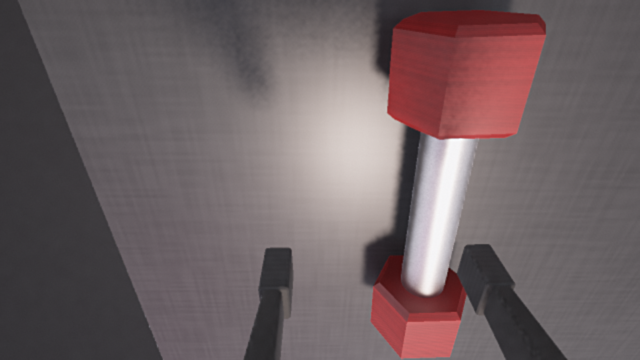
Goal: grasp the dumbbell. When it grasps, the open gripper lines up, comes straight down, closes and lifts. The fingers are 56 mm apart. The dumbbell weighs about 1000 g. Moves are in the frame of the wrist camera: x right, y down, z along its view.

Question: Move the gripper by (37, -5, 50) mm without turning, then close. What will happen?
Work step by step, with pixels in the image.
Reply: Open fingertips: (378, 226) and (494, 224)
Their height above the table: 33 mm
Way in: clear.
The fingers overlap it by 3 mm from their tips.
They meet a corner or a slope.
That's too steep for friction to hold.
Answer: It slips out of the fingers as they lift.

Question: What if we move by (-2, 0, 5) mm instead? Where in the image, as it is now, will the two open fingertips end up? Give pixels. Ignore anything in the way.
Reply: (289, 258) and (449, 255)

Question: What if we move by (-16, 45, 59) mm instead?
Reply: (271, 322) and (381, 320)
